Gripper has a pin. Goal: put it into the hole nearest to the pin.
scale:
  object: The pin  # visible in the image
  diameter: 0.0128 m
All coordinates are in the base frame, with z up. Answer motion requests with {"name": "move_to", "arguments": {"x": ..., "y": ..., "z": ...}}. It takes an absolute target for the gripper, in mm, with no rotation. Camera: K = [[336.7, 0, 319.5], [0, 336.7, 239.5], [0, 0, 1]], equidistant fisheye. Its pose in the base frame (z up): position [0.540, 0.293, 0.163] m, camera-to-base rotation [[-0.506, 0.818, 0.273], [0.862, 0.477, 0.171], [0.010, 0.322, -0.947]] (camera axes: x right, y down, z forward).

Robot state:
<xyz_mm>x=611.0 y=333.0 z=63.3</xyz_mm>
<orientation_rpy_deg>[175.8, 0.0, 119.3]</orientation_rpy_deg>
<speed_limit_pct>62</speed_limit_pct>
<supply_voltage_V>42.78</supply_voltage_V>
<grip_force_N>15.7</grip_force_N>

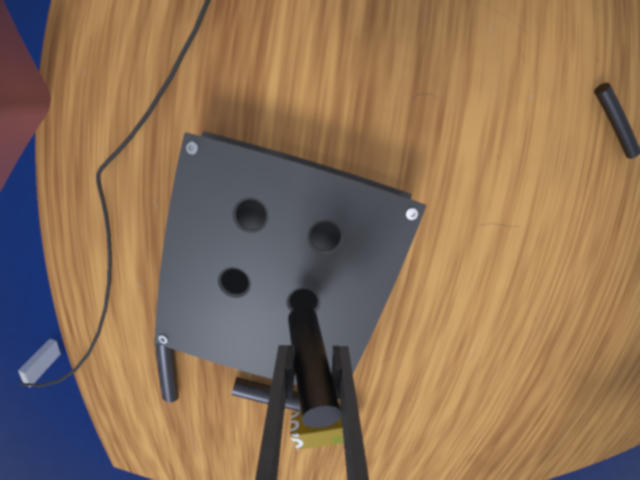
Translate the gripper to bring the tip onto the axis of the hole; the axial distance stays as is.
{"name": "move_to", "arguments": {"x": 610.8, "y": 332.9, "z": 63.3}}
